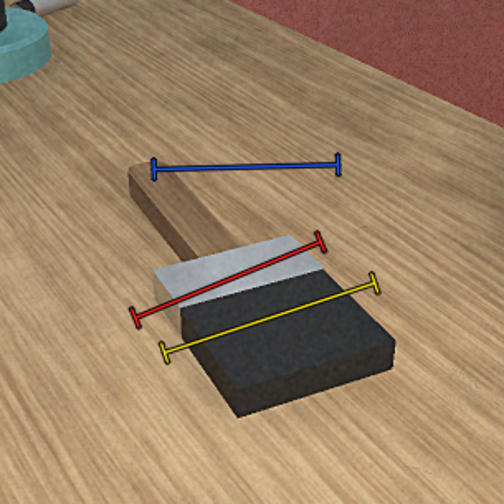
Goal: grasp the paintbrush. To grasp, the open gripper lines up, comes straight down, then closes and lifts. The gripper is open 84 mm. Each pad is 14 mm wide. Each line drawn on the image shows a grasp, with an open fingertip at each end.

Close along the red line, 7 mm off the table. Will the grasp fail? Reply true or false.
false
